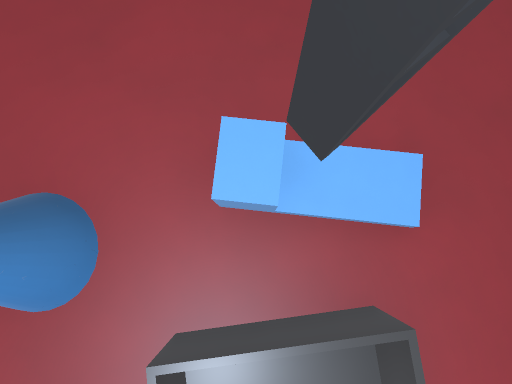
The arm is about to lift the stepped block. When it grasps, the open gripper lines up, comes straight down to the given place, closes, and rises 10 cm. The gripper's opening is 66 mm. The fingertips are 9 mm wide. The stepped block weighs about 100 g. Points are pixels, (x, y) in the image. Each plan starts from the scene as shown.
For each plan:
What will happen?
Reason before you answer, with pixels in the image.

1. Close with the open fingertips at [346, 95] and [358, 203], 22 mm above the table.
Way in: clear.
Between the pads: nothing. They close 10 mm short of it.
Answer: The fingers miss it, and close on air.

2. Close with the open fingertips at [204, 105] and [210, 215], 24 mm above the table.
Way in: clear.
The fingers overlap it by 19 mm from their tips.
They only catch its edge, so the first finger pushes it aside.
Answer: A finger catches its edge, and pushes it aside.
